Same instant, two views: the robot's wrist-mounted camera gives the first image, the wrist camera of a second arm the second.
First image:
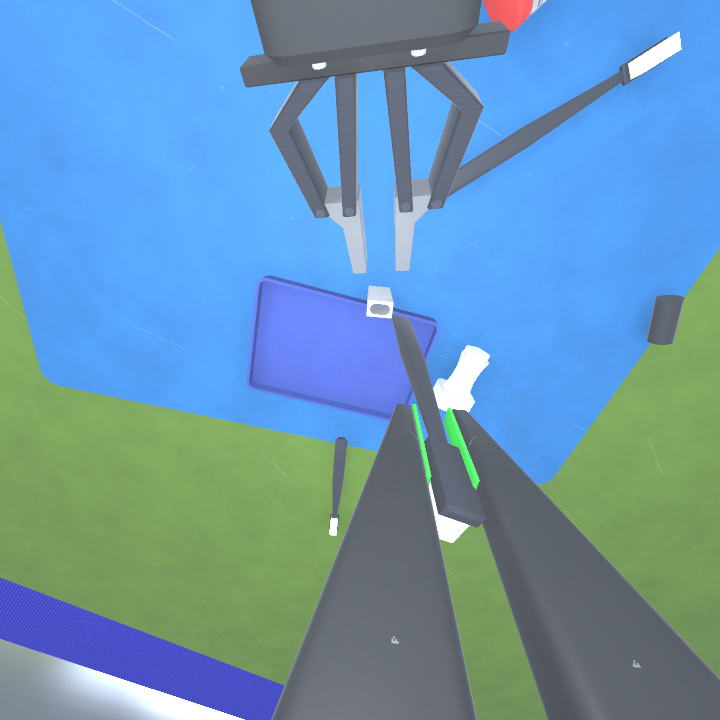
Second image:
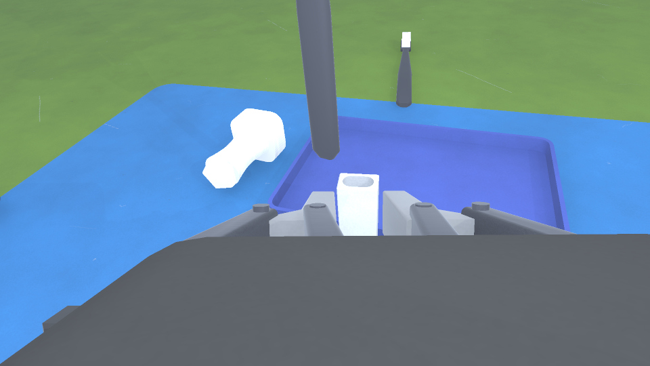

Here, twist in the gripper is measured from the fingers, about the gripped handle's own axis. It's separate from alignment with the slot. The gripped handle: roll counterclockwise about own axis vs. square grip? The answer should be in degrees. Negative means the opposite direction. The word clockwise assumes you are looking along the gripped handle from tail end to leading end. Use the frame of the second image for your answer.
-20
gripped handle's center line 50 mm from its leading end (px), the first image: (409, 348)
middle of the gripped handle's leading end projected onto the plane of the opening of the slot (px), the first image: (399, 313)
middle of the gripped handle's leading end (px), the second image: (326, 156)
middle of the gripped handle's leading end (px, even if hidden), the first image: (400, 318)
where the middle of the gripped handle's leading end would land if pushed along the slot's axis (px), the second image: (328, 177)
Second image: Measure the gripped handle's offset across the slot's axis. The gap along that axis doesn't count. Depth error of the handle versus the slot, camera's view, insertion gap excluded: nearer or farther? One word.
farther
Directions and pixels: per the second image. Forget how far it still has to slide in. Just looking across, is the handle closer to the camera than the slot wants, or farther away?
farther away
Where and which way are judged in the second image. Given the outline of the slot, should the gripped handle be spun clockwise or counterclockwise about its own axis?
counterclockwise
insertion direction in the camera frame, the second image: [0.07, 0.78, 0.62]
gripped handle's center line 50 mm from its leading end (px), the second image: (316, 45)
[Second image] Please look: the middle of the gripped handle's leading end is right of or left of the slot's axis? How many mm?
left, 13.6 mm
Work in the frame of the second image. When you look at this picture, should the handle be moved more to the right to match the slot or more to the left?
right
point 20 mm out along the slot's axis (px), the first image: (380, 318)
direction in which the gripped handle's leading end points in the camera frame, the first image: [0.02, -0.44, 0.90]
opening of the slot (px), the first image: (379, 309)
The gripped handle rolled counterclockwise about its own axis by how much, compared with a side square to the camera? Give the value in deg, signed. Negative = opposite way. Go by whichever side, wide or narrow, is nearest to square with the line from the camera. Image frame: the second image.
-32
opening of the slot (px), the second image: (358, 181)
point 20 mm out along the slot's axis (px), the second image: (357, 144)
